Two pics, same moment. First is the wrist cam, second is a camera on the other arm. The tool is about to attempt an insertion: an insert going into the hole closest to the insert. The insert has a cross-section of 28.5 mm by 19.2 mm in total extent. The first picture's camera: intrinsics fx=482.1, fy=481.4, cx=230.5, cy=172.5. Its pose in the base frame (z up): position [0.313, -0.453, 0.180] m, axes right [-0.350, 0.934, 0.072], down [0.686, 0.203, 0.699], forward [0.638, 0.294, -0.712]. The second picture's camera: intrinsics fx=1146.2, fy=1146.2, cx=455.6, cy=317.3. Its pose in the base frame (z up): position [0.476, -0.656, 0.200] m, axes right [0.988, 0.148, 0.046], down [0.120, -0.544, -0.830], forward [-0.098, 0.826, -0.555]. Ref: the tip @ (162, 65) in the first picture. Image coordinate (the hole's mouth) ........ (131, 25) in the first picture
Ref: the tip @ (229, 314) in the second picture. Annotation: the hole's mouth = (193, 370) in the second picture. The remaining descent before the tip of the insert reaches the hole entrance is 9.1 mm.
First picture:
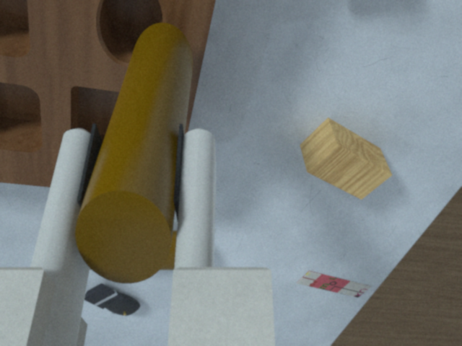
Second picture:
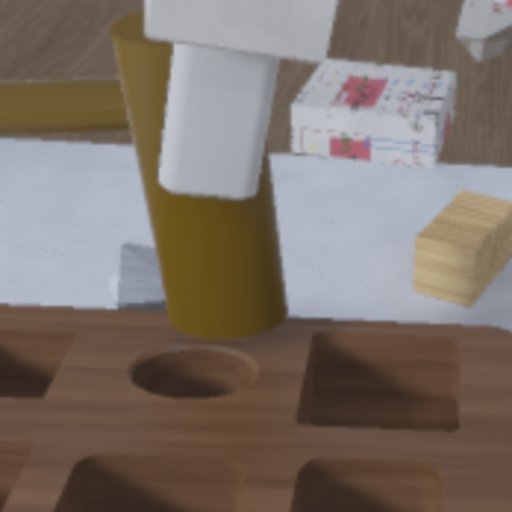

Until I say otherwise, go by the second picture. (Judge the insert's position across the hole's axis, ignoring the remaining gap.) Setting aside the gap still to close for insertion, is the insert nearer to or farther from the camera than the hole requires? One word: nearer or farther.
farther

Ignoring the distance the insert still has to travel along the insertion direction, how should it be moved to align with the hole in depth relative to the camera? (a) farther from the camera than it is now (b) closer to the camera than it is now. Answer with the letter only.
b

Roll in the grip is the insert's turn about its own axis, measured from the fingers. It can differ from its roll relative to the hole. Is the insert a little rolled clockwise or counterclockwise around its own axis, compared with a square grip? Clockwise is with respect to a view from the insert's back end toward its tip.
clockwise

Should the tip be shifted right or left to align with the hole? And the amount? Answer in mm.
9 mm left

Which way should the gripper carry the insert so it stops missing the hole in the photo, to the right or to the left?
It should carry it to the left.

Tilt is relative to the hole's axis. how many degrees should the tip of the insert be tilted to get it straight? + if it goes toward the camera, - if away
+4°

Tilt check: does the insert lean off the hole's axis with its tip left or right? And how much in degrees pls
4° right

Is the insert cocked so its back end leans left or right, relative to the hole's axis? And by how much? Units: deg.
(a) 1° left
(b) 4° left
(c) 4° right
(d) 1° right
b

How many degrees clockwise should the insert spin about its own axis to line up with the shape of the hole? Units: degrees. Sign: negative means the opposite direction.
3

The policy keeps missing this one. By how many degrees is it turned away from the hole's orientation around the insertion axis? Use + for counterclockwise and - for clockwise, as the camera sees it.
3°

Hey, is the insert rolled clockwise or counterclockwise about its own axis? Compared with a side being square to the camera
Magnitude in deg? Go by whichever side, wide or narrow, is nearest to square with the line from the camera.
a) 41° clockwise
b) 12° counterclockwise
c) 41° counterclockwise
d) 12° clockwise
d
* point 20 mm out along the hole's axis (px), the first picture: (125, 58)
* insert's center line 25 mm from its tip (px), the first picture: (153, 108)
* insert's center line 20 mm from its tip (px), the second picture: (218, 246)
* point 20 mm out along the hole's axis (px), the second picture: (186, 300)
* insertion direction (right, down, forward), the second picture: [-0.05, 0.83, 0.56]
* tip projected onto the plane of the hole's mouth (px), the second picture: (231, 345)
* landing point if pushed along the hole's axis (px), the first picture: (163, 50)

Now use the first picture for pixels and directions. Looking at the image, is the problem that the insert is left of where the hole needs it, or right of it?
It's right of it.
